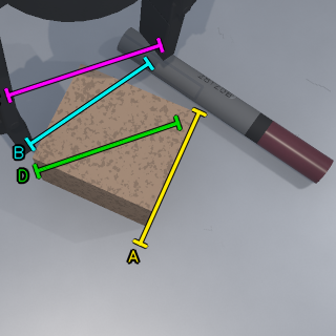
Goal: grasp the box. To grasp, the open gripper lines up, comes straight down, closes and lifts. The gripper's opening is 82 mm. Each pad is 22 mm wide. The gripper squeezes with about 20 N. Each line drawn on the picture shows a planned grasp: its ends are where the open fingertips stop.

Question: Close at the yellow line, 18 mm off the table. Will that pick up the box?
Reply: Yes.
